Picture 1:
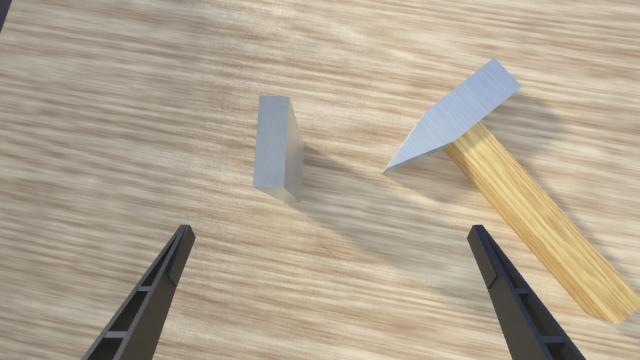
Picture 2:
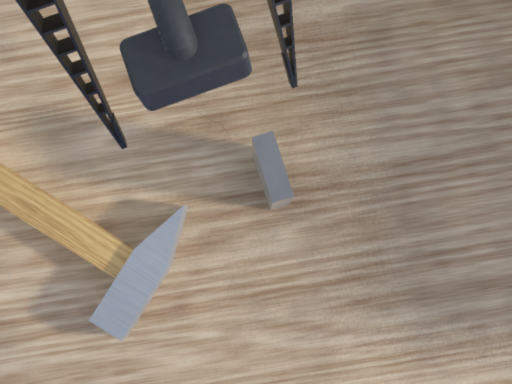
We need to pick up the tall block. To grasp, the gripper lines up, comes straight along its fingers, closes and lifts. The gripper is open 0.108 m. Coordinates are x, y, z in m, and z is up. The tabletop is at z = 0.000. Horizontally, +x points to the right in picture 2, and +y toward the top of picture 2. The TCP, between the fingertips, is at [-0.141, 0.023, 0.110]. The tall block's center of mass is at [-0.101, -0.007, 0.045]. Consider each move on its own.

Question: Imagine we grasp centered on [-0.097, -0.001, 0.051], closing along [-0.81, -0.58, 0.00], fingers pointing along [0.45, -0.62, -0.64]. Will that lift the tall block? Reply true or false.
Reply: true

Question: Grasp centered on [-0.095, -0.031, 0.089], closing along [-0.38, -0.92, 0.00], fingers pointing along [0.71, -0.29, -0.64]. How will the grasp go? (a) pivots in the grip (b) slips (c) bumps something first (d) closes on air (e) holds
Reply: b

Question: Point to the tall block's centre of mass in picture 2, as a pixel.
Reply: [271, 173]
